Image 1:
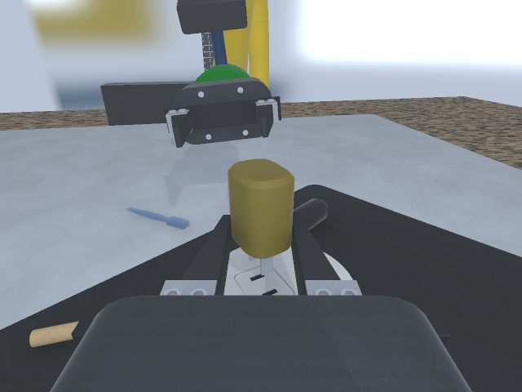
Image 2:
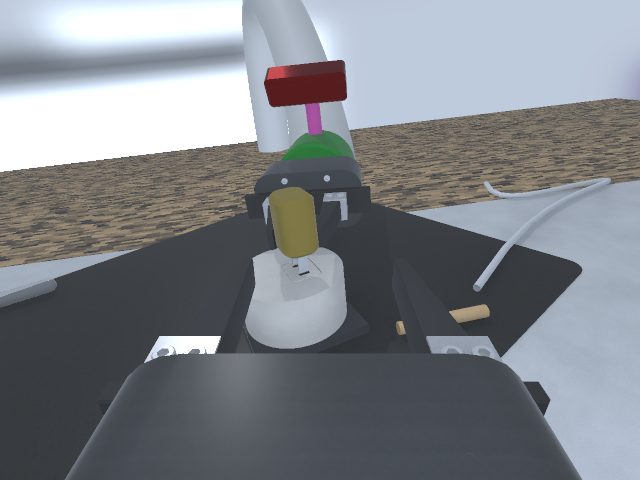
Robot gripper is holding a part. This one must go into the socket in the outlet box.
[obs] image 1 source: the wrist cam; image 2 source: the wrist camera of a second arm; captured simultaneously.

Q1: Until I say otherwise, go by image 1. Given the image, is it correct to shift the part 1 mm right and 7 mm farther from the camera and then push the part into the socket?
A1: No. That move goes the wrong way. Move the part 1 mm right and 7 mm closer to the camera. Then slide it straight in.

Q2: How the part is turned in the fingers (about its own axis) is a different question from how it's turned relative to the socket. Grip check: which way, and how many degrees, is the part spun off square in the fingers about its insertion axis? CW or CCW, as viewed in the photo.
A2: CCW 29.1°

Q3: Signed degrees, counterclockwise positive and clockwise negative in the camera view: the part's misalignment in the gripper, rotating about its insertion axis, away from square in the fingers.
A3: 29.1°
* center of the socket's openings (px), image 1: [263, 284]
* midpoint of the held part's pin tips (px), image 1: [260, 265]
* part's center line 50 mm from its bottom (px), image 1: [260, 174]
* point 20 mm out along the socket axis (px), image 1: [263, 252]
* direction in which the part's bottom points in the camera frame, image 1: [0.00, 0.90, 0.44]
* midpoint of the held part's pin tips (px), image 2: [300, 267]
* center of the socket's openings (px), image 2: [300, 269]
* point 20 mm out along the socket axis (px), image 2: [297, 244]
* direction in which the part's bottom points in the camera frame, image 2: [0.10, 0.89, 0.44]
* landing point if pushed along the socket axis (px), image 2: [301, 275]
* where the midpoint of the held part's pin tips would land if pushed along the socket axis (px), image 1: [260, 274]
